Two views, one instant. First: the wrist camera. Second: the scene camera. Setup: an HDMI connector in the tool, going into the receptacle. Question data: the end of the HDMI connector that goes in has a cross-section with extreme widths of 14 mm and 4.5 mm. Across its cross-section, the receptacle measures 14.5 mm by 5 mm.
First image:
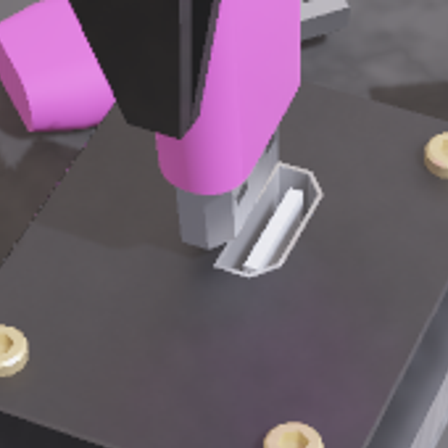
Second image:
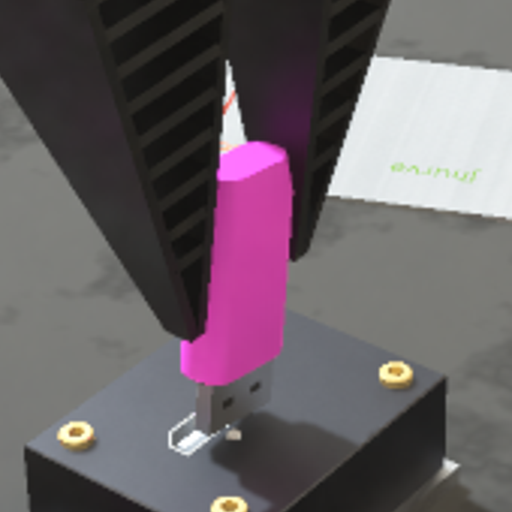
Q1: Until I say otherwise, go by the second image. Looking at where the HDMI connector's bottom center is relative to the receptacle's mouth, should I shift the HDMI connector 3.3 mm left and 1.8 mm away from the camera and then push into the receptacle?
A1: Not yet. Tilt the HDMI connector's back end 5 degrees left and 6 degrees toward the camera, pivoting on its bottom. Then make that move, and guide it straight in.
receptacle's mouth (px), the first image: (274, 221)
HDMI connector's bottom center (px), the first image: (235, 194)
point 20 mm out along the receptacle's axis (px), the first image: (280, 35)
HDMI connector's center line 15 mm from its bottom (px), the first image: (227, 69)
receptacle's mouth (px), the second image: (205, 422)
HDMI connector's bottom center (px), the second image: (228, 414)
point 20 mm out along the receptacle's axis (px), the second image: (201, 309)
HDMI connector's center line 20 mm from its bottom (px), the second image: (235, 292)
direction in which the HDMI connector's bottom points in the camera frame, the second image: [-0.05, 0.90, 0.44]
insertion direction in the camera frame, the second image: [0.03, 0.85, 0.53]
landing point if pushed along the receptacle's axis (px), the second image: (228, 429)
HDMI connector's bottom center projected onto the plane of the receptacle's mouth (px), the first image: (235, 216)
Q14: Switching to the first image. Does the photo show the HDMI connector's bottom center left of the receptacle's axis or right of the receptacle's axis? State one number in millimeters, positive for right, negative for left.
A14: -3.7
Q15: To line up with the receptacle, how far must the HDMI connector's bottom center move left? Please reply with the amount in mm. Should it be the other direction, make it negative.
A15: -3.7
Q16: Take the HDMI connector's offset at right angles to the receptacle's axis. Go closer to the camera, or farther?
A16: Closer.
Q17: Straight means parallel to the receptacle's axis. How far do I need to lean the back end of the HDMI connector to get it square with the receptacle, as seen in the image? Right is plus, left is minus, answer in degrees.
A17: 3°
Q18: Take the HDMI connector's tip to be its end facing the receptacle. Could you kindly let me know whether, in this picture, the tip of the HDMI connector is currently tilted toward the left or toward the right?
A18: The tip is tilted toward the right.
